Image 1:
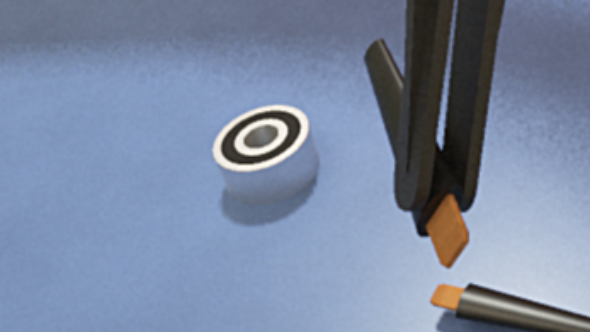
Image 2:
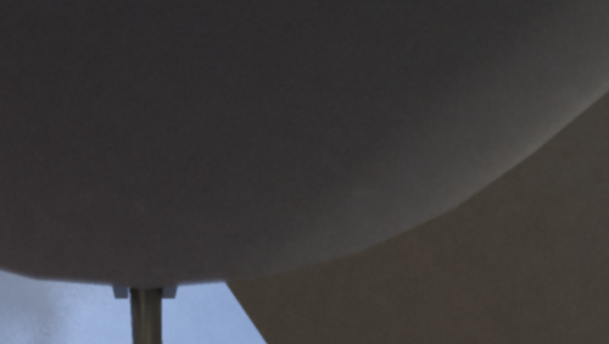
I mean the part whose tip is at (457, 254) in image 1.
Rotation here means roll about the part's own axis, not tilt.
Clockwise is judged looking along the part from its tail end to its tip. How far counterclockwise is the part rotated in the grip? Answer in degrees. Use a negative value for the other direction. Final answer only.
13
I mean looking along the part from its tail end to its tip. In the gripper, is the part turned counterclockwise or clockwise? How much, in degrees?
counterclockwise, 13°
